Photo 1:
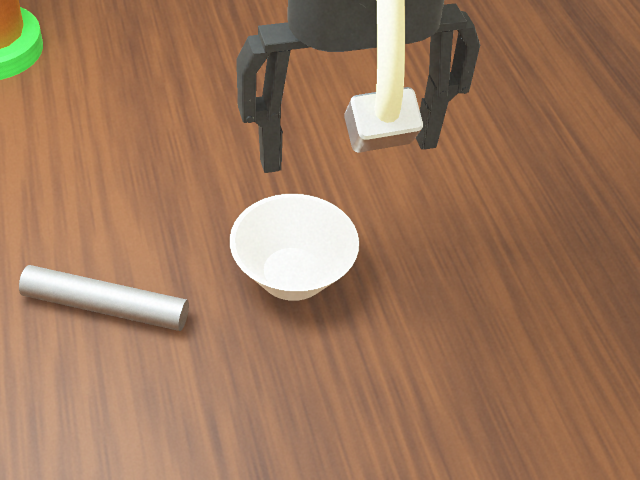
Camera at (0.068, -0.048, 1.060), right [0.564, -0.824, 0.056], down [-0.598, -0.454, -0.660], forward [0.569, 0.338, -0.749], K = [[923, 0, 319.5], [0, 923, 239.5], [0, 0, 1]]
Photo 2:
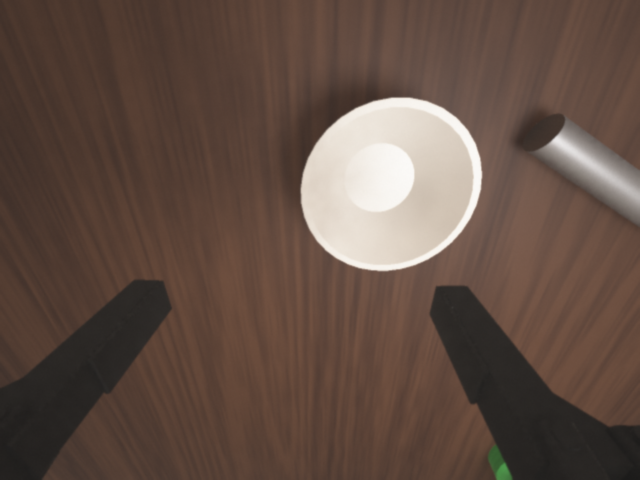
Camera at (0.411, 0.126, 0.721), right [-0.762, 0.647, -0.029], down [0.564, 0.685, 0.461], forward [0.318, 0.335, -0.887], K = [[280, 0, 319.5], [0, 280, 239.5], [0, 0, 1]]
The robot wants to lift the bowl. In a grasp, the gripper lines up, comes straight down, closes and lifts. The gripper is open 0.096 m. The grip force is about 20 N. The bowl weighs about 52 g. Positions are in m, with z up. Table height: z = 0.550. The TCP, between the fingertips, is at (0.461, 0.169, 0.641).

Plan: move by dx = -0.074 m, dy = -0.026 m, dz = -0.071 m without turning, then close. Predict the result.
A finger catches its edge, and pushes it aside.

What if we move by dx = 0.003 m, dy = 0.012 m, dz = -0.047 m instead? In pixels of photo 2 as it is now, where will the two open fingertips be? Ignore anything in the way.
(229, 255) and (410, 258)

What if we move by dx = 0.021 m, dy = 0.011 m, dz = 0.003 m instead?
(156, 343) and (400, 349)

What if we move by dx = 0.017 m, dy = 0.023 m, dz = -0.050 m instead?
(229, 279) and (397, 282)

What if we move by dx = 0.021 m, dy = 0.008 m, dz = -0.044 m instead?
(199, 272) and (377, 275)

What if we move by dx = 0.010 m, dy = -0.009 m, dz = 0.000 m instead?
(133, 293) and (395, 299)

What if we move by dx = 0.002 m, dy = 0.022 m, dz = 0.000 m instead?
(211, 330) and (457, 336)

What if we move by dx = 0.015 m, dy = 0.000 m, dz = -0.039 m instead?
(190, 260) and (380, 263)

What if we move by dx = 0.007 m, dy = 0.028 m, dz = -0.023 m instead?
(233, 307) and (434, 311)
